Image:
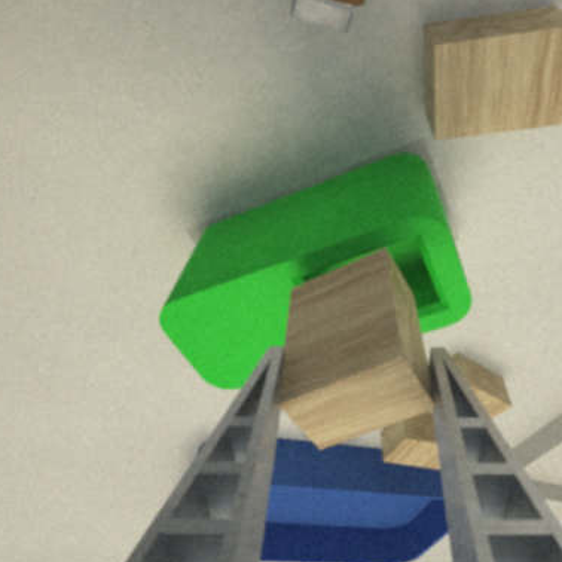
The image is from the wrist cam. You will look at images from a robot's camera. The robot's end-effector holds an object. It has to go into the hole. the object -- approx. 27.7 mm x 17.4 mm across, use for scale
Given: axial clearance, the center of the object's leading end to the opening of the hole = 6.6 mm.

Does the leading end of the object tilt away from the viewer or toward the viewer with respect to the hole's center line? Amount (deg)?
1.4° toward

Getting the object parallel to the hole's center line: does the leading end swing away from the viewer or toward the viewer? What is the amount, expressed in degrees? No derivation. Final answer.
1.4° away

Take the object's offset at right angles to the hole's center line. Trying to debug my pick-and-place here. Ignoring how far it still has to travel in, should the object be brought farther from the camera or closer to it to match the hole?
Farther

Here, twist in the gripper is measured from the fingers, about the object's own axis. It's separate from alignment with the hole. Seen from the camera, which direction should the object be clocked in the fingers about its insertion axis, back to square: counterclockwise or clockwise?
clockwise

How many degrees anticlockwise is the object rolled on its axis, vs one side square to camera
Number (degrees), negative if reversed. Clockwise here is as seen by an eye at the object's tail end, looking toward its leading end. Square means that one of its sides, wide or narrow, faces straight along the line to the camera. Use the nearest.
25.4

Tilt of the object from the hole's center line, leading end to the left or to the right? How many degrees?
2.3° left

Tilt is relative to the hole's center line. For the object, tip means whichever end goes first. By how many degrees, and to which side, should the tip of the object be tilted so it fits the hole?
2.3° to the right

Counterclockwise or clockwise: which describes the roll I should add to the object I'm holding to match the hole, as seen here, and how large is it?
Clockwise, 4.8°.

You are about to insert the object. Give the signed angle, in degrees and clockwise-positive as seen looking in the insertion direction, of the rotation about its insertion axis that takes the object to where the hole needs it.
+4.8°

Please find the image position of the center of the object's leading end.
(352, 291)

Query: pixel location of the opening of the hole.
(371, 293)

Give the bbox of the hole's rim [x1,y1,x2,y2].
[299, 240, 441, 339]

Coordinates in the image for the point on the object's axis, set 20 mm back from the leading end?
(355, 345)

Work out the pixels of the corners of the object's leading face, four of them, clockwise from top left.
(291, 288), (385, 246), (413, 294), (323, 331)

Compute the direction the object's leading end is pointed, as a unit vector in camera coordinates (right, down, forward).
[-0.04, -0.55, 0.83]

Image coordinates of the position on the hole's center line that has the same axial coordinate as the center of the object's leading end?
(372, 308)

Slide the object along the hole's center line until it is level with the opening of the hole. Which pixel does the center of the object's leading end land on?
(353, 277)

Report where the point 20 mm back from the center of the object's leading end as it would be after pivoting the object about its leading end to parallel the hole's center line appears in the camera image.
(351, 344)
